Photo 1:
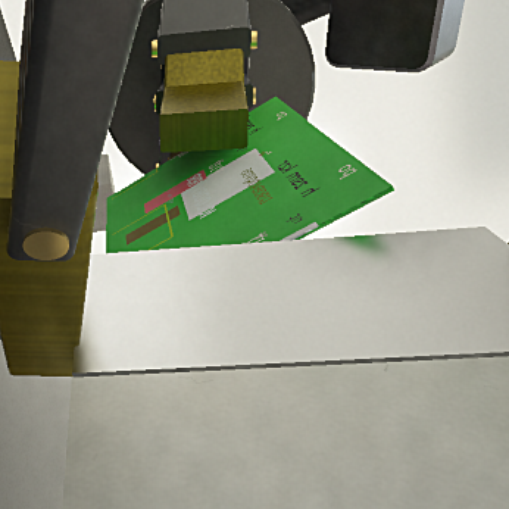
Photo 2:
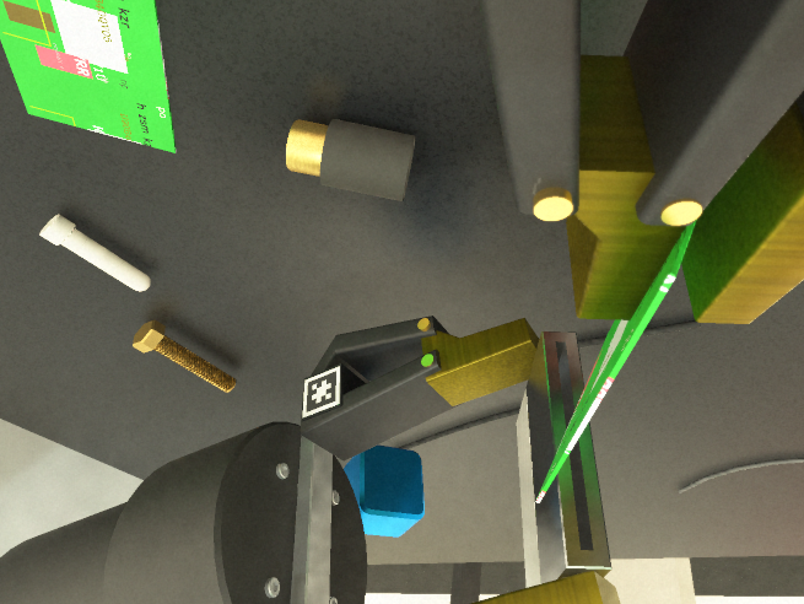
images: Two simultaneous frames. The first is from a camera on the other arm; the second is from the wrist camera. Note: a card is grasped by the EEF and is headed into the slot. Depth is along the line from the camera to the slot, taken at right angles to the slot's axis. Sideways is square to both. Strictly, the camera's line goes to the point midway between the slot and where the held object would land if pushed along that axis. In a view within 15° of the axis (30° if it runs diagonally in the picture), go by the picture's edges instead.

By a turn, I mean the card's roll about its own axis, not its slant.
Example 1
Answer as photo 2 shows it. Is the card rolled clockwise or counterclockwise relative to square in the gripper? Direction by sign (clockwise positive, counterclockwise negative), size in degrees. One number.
27
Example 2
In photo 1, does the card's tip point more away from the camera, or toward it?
Toward
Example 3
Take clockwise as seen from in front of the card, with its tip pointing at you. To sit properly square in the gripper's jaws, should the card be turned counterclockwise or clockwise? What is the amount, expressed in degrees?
27 degrees clockwise
